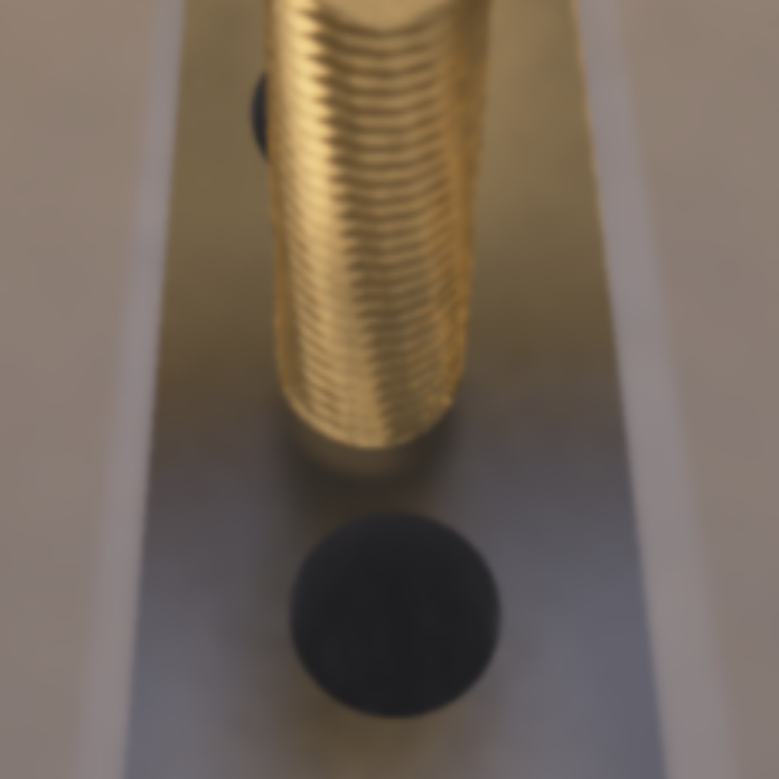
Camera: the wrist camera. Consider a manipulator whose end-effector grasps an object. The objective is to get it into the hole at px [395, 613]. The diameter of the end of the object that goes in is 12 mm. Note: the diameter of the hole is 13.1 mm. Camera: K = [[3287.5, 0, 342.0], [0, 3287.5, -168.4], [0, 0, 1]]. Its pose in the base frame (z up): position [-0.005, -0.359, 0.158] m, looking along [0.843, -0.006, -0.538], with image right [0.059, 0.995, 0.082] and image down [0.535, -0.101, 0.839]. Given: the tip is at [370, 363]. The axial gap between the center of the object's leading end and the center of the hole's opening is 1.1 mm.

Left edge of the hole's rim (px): [288, 610]
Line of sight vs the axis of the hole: 19°
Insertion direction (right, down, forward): [0.00, 0.54, 0.84]
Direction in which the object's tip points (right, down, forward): [0.00, 0.54, 0.84]
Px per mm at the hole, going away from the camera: 15.8
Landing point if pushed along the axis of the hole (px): [370, 370]
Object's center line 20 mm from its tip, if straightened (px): [373, 225]
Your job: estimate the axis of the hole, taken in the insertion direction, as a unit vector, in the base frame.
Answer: [1.00, -0.06, 0.00]
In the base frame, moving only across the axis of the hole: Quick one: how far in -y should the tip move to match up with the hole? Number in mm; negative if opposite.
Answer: -0.1
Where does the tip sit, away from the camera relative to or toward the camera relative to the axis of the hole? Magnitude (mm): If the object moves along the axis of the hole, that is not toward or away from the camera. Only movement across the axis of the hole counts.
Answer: Away, 15.9 mm
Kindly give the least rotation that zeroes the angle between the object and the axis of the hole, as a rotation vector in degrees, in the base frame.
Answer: [0, 0, 0]
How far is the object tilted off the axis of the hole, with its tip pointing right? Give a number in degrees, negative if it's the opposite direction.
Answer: 0
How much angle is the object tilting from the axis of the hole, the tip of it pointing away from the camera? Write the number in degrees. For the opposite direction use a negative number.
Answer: 0
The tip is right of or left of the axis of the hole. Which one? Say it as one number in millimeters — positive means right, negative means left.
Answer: -1.9
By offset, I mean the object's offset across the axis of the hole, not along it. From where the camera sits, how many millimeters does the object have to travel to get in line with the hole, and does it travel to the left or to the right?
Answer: 1.9 mm, to the right
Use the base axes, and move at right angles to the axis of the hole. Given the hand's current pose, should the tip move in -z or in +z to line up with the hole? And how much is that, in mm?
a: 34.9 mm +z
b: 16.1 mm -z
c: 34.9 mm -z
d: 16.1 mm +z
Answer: d
